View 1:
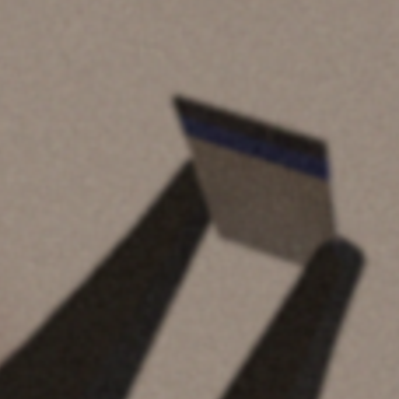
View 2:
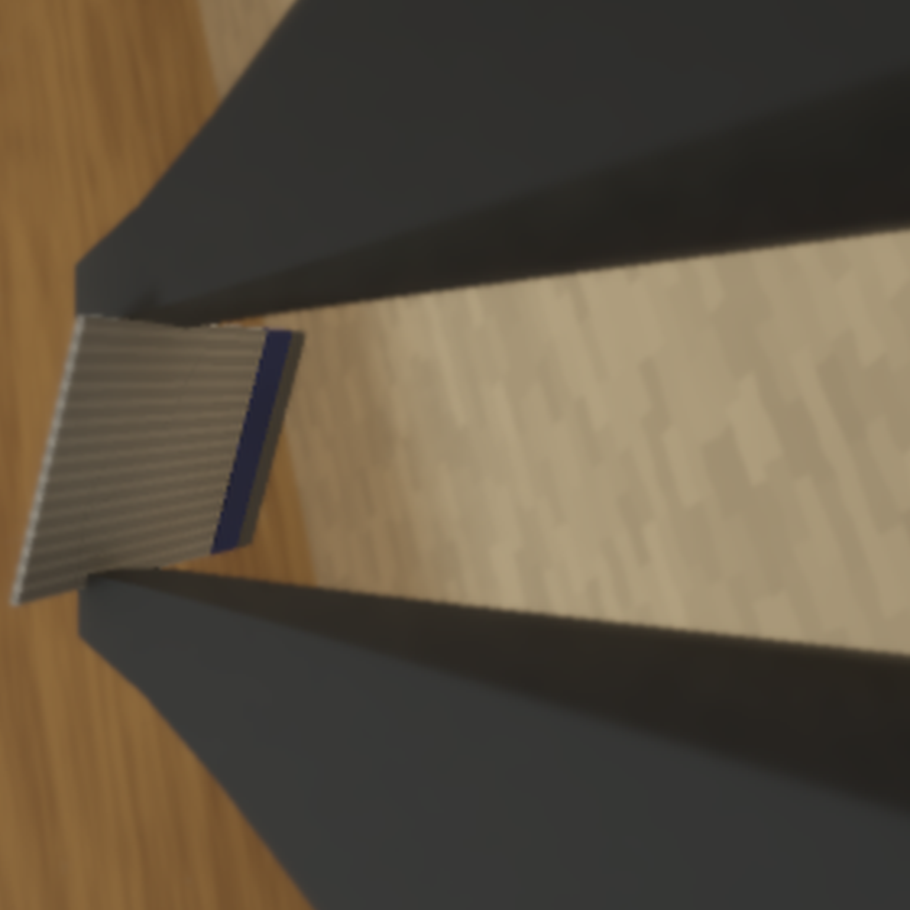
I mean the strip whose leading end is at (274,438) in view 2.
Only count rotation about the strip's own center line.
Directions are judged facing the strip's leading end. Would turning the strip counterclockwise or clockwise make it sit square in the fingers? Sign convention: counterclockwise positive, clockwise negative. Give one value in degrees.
-16.4
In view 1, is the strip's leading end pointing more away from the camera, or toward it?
Toward
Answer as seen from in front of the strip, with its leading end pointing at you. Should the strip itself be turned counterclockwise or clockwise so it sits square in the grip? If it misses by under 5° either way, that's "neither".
Clockwise
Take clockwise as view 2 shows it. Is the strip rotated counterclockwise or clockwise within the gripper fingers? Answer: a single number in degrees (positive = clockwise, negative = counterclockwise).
16.4
